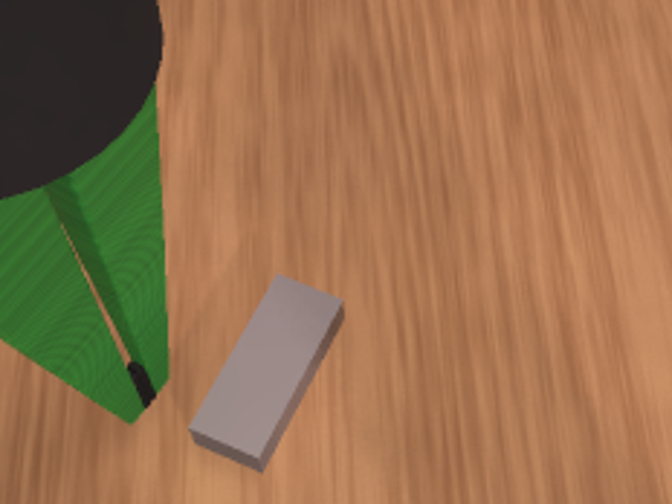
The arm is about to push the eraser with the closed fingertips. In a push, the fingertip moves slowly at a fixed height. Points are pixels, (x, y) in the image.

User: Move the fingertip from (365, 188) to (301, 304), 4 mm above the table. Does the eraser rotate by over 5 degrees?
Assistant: No.
